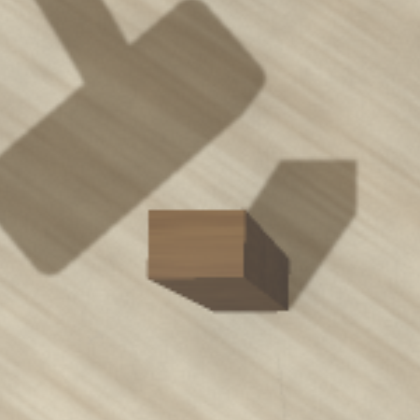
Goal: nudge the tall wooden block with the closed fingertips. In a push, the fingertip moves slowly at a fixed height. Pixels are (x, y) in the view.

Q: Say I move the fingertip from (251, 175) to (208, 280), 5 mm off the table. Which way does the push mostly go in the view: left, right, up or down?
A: down

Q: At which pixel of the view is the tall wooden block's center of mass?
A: (227, 267)

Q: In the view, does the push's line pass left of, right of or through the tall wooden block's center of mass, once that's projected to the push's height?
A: Left of it

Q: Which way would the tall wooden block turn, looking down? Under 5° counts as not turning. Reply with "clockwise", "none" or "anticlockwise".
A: anticlockwise
